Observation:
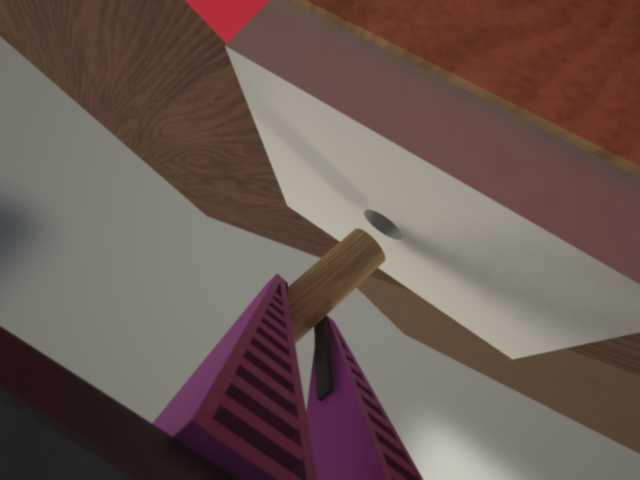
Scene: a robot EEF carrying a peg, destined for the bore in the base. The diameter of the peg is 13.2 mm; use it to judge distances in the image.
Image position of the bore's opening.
(382, 224)
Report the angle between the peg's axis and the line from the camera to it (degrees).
69°
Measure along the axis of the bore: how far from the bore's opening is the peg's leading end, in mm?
8.0 mm
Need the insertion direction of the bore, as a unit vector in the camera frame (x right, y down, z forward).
[0.61, -0.77, 0.21]
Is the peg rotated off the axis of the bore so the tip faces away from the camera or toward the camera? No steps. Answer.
away
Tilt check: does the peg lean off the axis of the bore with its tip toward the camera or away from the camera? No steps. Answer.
away
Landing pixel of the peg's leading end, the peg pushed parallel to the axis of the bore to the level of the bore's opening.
(384, 225)
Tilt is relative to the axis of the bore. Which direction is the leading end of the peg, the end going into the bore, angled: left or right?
right
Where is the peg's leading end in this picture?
(369, 245)
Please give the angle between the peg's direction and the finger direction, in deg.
62°
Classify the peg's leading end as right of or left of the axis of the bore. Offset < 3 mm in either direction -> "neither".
neither
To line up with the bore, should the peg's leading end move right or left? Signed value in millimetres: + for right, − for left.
-0.4
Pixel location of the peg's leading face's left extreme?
(354, 229)
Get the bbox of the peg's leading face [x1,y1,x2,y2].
[353, 228, 385, 262]
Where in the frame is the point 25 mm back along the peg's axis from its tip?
(307, 300)
